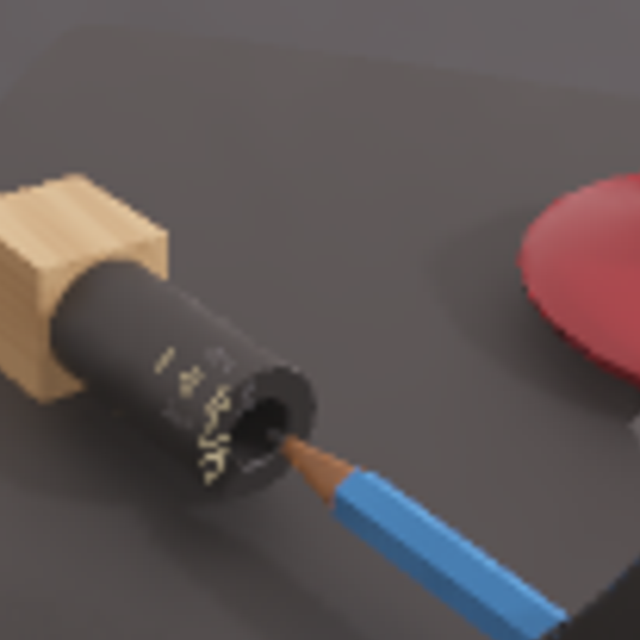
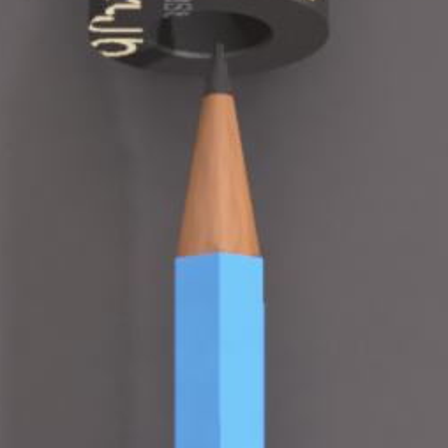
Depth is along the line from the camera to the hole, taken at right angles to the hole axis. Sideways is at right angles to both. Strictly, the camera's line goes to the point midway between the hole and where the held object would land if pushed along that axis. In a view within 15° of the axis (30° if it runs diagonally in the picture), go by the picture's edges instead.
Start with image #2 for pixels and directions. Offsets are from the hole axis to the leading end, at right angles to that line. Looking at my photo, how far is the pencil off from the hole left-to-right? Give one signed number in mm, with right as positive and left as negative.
+0.9 mm
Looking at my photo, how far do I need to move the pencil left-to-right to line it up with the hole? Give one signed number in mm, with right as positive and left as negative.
-0.9 mm
